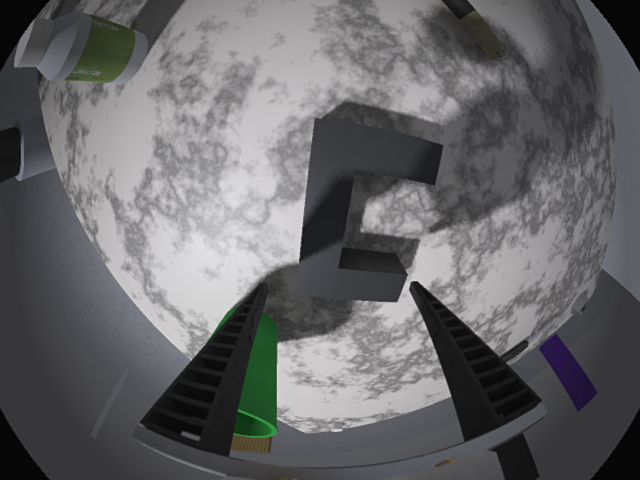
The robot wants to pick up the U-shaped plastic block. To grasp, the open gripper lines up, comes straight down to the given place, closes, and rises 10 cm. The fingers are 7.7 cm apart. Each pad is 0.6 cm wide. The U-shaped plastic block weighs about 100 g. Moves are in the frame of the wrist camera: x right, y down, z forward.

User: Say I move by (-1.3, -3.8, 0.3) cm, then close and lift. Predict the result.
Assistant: It's held firmly, and lifts cleanly.

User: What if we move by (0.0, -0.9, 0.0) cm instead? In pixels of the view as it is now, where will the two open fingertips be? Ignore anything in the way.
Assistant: (267, 270) and (410, 269)

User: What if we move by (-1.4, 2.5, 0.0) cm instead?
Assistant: (246, 328) and (382, 329)
